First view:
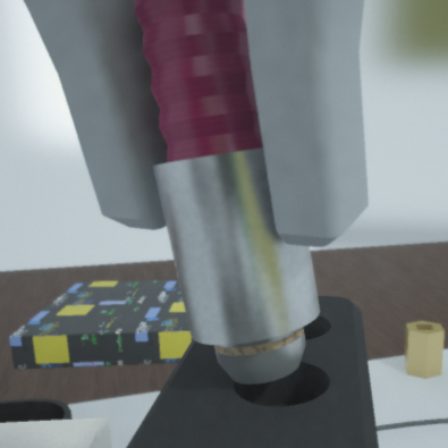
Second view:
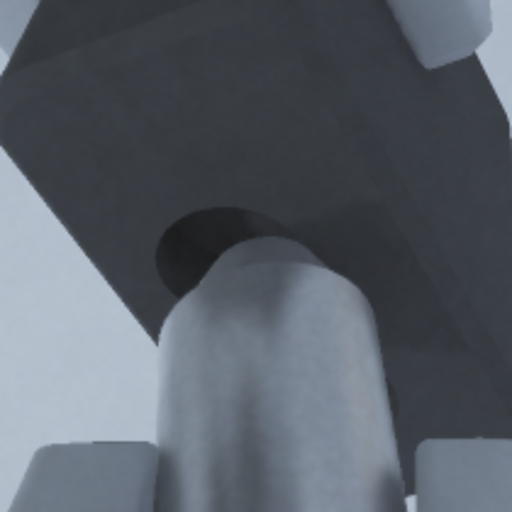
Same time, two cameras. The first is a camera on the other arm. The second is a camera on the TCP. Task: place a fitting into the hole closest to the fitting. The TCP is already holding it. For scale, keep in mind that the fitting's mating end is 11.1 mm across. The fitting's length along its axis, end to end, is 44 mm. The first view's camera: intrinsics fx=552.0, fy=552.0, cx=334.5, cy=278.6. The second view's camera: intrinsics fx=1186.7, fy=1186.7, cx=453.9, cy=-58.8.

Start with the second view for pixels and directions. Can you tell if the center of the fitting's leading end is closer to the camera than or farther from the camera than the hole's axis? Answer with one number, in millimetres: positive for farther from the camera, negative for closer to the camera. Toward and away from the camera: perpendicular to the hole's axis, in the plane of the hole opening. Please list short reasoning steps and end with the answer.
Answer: The second view: tip at [264, 277], hole at [230, 263]
The first view: tip at [265, 369], hole at [282, 381]
Let g be the gap along the axis, d the offset away from the second view's camera, and s the offset to the right in the second view
s ≈ 2.8 mm
In the second view it looks 0.7 mm out along the axis: 0.71 g + 0.7 d - 0.01 s = 0.7
In the first view it looks -2.0 mm across the axis (right is positive): 0.65 d - 0.76 s = -2.0
Solving: g = 0.8 mm, d = 0.2 mm
Answer: 0.2

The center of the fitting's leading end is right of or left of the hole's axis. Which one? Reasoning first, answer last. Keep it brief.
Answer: Tip at [264, 277], hole at [230, 263]
Gap along the axis ≈ 0.9 mm
Pushed straight in, it lands at [265, 269]
Its miss has a component of 35.5 px right
Scale that way ≈ 12.79 px/mm
Offset = 35.5 / 12.79 = 2.8 mm
Answer: Right

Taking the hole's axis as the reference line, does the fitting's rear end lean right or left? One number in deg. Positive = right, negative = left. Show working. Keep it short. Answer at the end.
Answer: Tip at [264, 277]
20 mm back along its center line: [280, 506]
If it were straight, that would be at [228, 510]
The difference has a component of 51.0 px right
At about 15.71 px/mm, that's 51.0 / 15.71 = 3.2 mm
Its rear end leans asin(3.2 / 20) = 9° that way, so its tip points left
Answer: 9
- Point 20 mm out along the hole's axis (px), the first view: [277, 221]
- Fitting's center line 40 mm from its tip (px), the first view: [199, 29]
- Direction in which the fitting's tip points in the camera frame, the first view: [0.15, 0.96, 0.23]
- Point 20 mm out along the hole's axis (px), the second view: [186, 491]
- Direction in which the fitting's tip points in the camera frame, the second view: [-0.19, -0.49, 0.85]
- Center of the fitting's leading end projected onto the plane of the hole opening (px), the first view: [265, 375]

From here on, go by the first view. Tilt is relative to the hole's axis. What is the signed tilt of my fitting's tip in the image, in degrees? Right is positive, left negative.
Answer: 8°

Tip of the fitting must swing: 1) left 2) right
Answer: 1
